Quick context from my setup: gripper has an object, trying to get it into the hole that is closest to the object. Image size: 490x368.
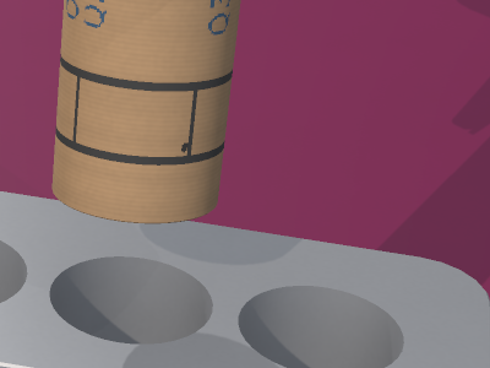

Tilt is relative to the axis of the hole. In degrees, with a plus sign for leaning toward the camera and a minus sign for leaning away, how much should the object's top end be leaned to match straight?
+9°
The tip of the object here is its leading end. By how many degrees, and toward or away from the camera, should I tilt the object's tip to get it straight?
9 degrees, away from the camera.
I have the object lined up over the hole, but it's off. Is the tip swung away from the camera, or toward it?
Toward the camera.
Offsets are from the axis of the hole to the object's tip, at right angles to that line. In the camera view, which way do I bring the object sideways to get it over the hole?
To the right
